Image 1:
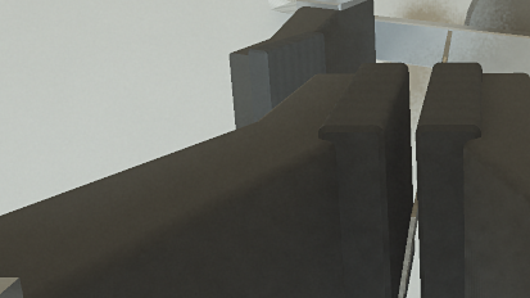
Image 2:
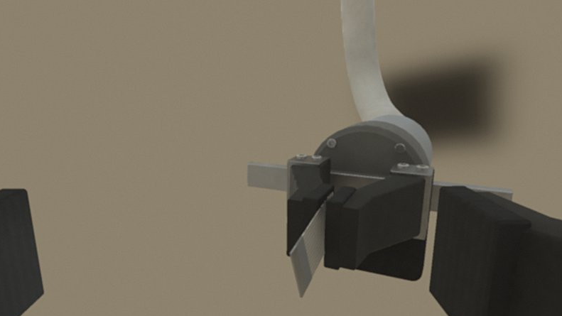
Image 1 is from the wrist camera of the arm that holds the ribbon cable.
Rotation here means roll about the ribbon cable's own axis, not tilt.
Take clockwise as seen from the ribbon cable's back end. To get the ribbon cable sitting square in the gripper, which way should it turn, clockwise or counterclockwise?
Counterclockwise
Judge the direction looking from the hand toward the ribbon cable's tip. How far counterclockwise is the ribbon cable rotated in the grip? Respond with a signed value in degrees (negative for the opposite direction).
-10
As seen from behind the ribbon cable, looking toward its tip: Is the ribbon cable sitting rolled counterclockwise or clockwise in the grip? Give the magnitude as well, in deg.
Clockwise, 10°
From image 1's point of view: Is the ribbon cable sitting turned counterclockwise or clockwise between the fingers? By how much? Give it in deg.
Clockwise, 10°
